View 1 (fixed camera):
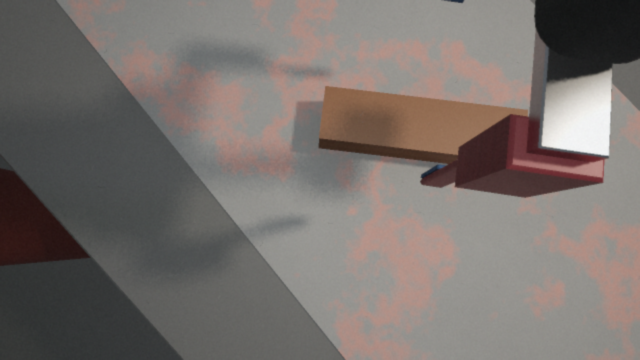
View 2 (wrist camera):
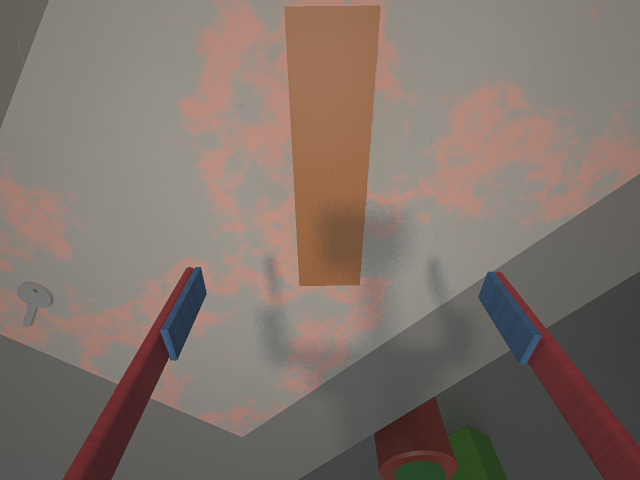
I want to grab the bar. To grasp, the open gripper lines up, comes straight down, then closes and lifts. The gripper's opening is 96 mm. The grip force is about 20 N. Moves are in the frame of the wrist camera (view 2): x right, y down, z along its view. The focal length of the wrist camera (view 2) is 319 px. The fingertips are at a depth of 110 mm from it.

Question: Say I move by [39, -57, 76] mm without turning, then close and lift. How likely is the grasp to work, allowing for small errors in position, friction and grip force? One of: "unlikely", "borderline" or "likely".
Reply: unlikely

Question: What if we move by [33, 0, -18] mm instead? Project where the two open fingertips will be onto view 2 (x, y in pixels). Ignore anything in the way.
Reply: [295, 287] and [624, 292]

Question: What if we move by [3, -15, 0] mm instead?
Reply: [212, 236] and [489, 240]

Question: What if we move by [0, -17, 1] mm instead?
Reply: [205, 231] and [481, 235]
